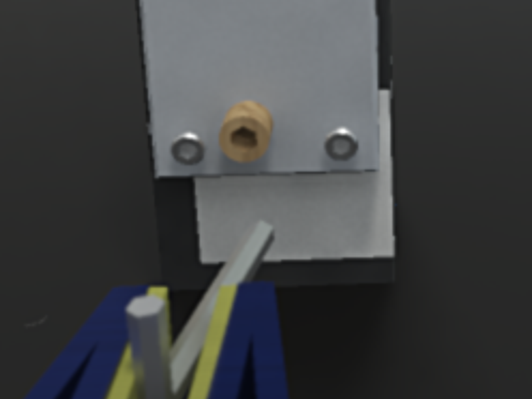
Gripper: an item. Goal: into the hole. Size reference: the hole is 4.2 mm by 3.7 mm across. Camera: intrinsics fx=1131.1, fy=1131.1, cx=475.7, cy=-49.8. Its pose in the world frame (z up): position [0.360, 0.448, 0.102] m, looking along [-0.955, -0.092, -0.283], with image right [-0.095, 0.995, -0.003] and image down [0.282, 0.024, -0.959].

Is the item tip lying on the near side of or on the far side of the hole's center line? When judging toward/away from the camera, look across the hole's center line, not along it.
far side

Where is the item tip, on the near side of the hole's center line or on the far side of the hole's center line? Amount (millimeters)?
far side, 1.1 mm

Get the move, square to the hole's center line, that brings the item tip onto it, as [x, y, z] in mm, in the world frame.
[0.8, -5.0, 2.7]

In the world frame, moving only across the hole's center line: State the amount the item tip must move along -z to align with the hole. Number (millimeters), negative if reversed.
-2.7

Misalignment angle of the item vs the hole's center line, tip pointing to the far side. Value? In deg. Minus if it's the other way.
-4

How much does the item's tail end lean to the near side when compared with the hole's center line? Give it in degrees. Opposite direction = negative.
-4

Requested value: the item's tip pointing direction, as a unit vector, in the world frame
[-1.00, 0.04, 0.01]
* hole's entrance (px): (243, 139)
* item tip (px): (262, 231)
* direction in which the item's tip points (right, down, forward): [0.14, -0.29, 0.95]
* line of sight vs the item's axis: 36 degrees
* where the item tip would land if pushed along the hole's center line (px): (280, 155)
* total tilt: 11 degrees
